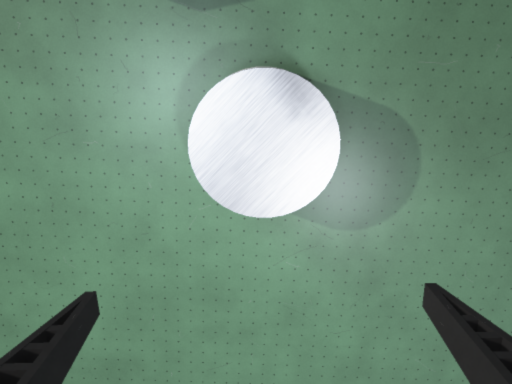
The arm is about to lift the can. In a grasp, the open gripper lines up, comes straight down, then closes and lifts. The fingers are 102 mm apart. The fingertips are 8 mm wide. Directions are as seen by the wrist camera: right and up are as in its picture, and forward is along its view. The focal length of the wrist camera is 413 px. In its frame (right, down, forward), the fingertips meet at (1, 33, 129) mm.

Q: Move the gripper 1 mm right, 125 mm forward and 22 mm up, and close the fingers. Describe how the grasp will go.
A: A finger catches its edge, and pushes it aside.
